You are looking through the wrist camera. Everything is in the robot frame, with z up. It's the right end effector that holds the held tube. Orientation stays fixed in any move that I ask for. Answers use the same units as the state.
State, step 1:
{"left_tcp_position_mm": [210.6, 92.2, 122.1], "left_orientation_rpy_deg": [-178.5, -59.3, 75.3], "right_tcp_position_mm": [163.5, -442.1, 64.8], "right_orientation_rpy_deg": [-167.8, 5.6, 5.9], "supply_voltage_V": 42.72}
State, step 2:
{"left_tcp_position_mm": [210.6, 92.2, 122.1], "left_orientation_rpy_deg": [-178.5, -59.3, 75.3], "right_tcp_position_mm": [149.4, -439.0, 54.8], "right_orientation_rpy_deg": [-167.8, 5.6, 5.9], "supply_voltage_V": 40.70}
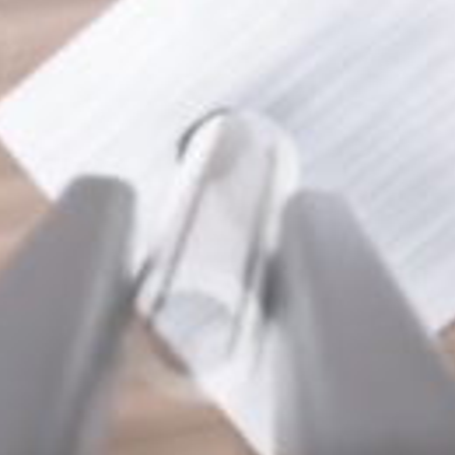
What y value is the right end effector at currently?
-439.0 mm
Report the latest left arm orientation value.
[-178.5, -59.3, 75.3]
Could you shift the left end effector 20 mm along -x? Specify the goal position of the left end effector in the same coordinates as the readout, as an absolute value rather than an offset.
[190.6, 92.2, 122.1]
